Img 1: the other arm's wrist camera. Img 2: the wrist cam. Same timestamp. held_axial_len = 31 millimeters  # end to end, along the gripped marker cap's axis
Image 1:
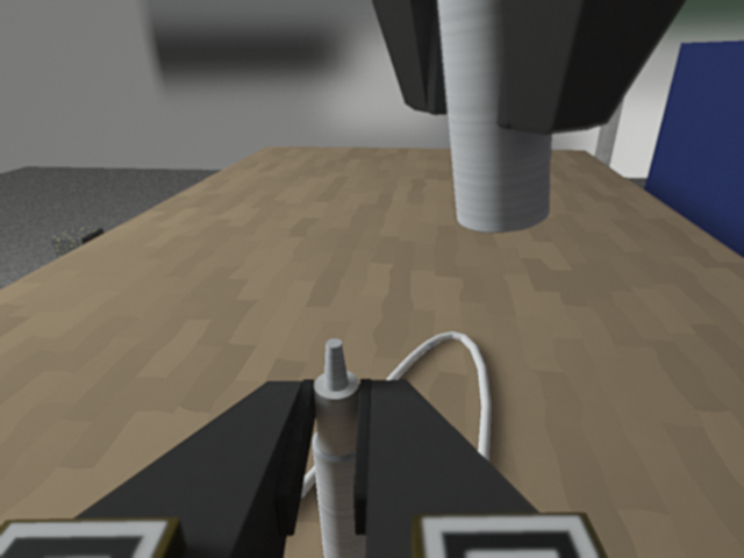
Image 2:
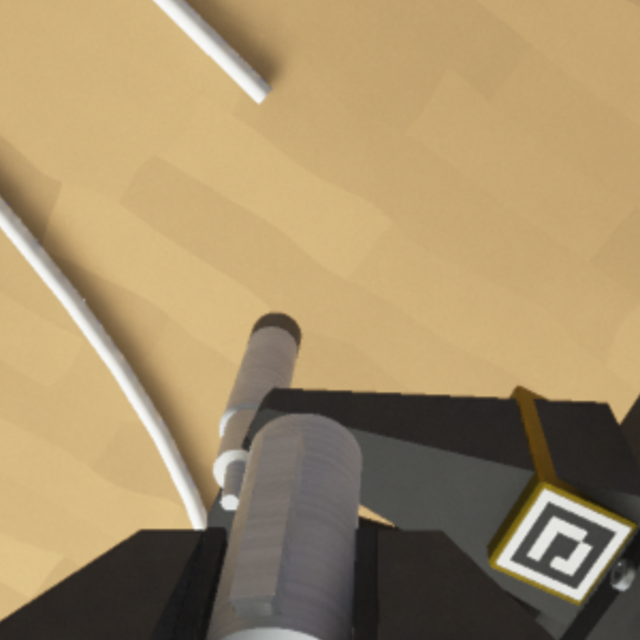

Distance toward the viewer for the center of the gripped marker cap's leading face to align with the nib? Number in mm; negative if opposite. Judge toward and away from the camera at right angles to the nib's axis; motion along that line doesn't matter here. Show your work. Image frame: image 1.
Image 1: leading end at [502, 215], nib at [334, 342]
Image 2: leading end at [306, 456], nib at [230, 502]
Let g be the gap along the axis, d the offset away from image 1's camera, and s the offset to the right in image 1
s ≈ 27.6 mm
In image 1 it looks 17.3 mm out along the axis: 0.83 g + 0.55 d - 0.11 s = 17.3
In image 2 it looks 7.4 mm across the axis (right is positive): -0.97 d + 0.23 s = 7.4
Solving: g = 25.2 mm, d = -1.1 mm
Answer: -1.1

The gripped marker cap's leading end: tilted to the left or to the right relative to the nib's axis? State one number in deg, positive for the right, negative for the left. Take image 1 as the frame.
9

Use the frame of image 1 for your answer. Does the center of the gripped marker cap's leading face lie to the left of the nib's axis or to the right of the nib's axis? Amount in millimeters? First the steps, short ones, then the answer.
Leading end at [502, 215], nib at [334, 342]
Gap along the axis ≈ 25.1 mm
Pushed straight on, it lands at [486, 351]
Its miss has a component of 153.0 px to the right
Scale that way ≈ 5.55 px/mm
Offset = 153.0 / 5.55 = 27.6 mm
Answer: Right, 27.6 mm

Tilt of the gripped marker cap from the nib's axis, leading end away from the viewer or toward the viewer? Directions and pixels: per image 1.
Away
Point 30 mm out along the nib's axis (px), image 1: [323, 180]
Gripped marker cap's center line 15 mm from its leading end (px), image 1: [498, 113]
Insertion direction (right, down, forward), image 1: [0.01, 0.89, 0.45]
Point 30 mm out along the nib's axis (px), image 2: [193, 635]
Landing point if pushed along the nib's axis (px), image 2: [318, 370]

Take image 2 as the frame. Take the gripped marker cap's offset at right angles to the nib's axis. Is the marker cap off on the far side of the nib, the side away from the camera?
No
